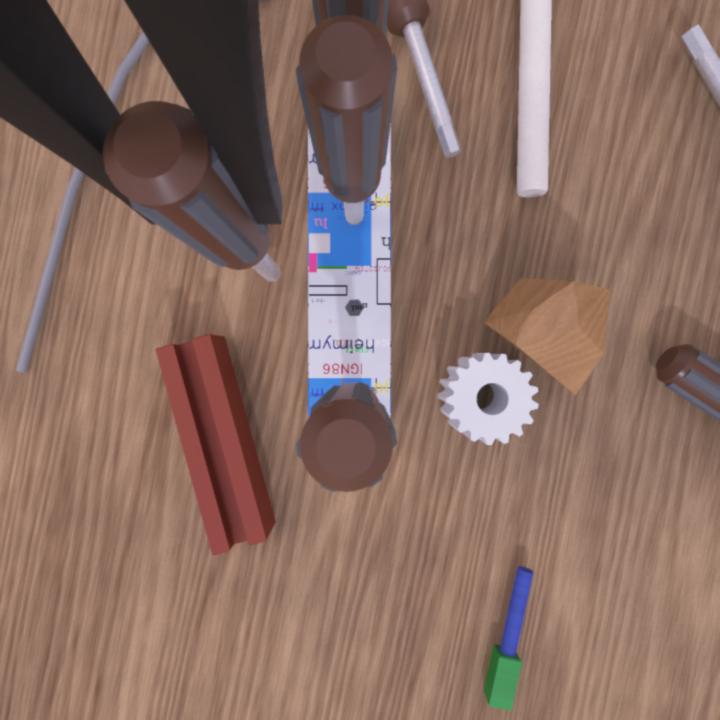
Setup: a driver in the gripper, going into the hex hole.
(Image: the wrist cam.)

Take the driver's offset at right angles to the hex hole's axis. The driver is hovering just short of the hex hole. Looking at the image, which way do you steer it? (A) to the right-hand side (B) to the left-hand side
A

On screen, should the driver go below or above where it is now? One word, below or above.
below
